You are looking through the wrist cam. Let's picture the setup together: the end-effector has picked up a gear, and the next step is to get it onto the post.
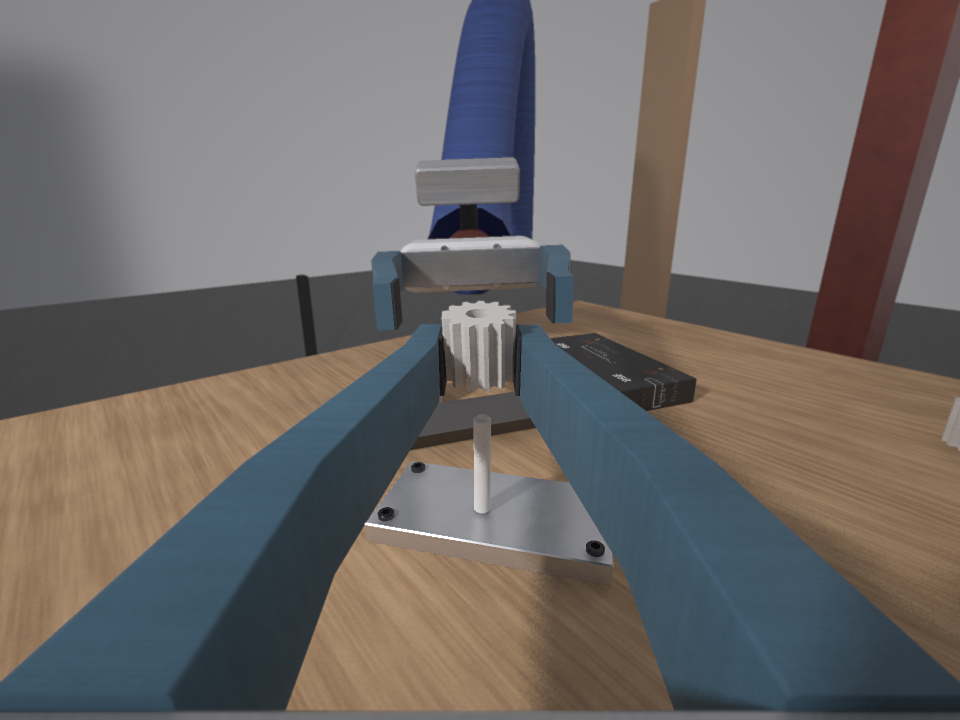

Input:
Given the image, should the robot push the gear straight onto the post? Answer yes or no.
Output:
No. Tilt the gear's tail end 7 degrees away from the camera, pivoting on its leading end. Then push it straight on.
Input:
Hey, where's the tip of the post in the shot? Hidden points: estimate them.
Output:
[482, 416]
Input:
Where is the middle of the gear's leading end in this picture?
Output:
[480, 374]
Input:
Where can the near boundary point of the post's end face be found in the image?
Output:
[482, 419]
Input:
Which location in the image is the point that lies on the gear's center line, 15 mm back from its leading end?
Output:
[479, 330]
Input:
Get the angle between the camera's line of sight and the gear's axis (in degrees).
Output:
62
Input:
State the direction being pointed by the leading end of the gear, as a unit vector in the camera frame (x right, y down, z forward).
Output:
[0.03, 0.90, 0.44]
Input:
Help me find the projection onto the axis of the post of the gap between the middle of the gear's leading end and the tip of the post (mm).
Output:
14.7
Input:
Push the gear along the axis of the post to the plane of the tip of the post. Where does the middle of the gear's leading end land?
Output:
[480, 416]
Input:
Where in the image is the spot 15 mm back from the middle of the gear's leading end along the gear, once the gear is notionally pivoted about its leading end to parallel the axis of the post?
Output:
[480, 328]
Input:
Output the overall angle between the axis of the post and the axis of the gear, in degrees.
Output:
7
